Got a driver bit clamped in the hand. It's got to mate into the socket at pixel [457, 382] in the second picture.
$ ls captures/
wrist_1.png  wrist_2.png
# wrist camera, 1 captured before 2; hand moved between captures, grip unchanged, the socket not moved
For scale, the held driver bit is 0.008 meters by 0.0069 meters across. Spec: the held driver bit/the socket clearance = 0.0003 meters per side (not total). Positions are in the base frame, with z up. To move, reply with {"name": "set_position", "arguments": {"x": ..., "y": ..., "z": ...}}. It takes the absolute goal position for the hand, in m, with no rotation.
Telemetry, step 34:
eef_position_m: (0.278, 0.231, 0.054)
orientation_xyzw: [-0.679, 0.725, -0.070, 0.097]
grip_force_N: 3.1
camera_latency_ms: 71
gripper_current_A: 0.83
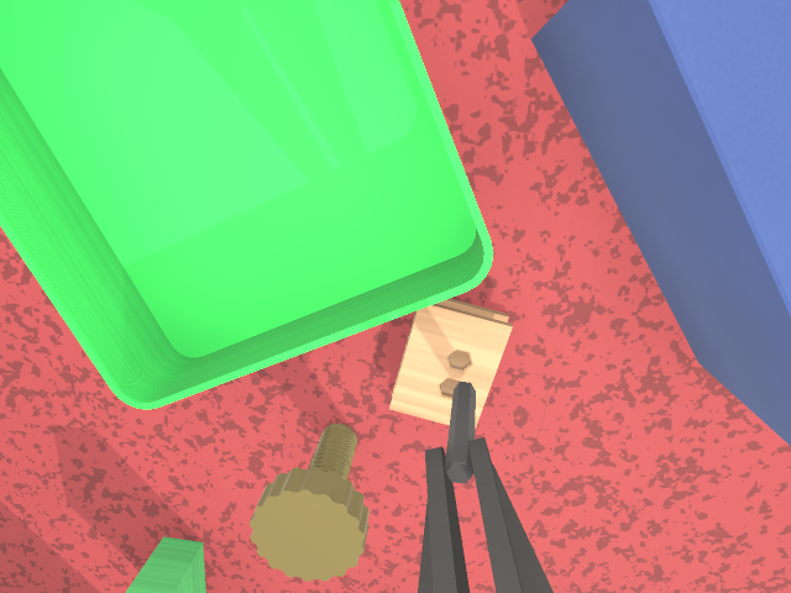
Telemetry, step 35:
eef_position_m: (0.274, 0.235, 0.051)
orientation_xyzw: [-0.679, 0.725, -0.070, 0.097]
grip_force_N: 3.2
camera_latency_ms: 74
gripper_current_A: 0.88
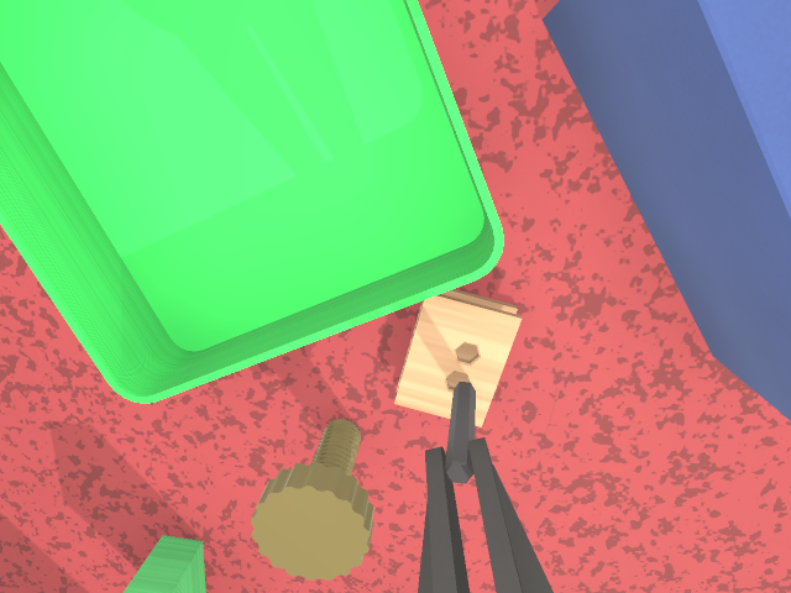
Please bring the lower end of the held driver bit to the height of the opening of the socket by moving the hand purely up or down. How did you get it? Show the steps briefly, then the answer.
Now at (0.274, 0.235, 0.051)
Move by (0.000, 0.000, -0.001)
x: 0.274 + 0.000 = 0.274
y: 0.235 + 0.000 = 0.235
z: 0.051 - 0.001 = 0.050
=> {"name": "set_position", "arguments": {"x": 0.274, "y": 0.235, "z": 0.050}}

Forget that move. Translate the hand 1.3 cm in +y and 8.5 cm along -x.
{"name": "set_position", "arguments": {"x": 0.189, "y": 0.248, "z": 0.051}}
